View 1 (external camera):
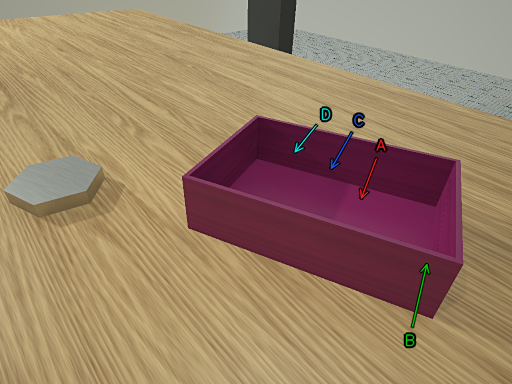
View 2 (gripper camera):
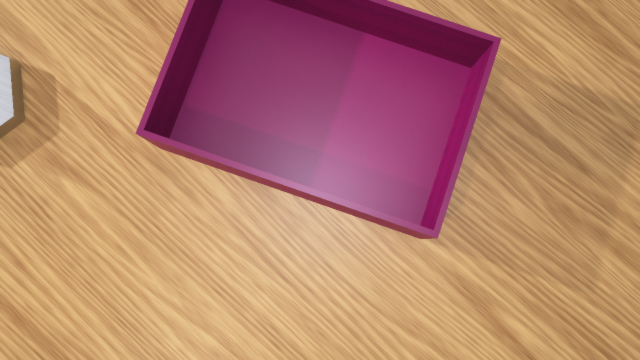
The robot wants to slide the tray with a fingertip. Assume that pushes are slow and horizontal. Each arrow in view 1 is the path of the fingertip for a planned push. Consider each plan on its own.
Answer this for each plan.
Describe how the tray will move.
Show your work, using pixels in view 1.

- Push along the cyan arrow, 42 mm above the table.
Center of mass: [323, 202]
Path: [316, 125] to [295, 151]
Looking along the push, its line passes 42 mm right of the center of mass.
Pushing on the right turns it counterclockwise.
Answer: It slides, and turns counterclockwise by about 15° (seen from above).

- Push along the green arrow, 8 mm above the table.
Center of mass: [323, 202]
Path: [412, 326] to [426, 264]
Looking along the push, its line passes 94 mm right of the center of mass.
Pushing on the right turns it counterclockwise.
Answer: It slides, and turns counterclockwise by about 15° (seen from above).
